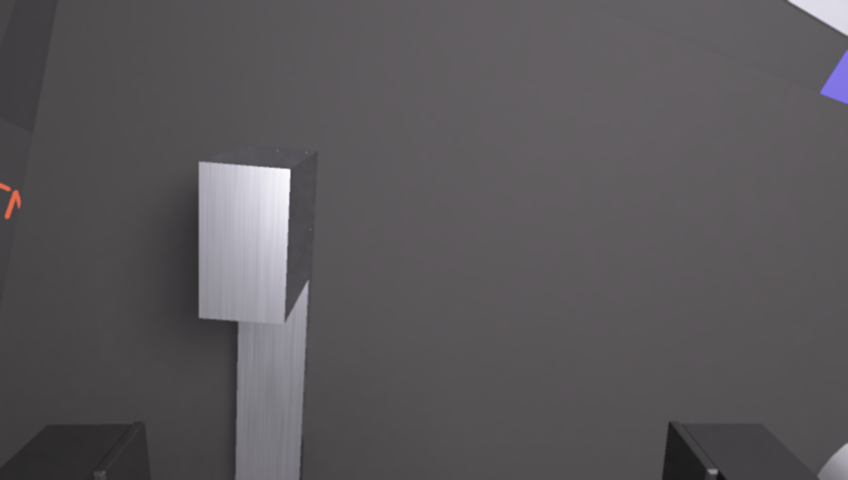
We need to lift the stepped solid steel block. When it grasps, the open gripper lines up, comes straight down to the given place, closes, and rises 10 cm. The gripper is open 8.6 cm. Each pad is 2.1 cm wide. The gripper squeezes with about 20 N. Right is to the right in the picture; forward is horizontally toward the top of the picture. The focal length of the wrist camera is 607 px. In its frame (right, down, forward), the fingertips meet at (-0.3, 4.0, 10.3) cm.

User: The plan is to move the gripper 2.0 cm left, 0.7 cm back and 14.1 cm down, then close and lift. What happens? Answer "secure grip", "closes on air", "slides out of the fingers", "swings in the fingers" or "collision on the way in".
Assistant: collision on the way in
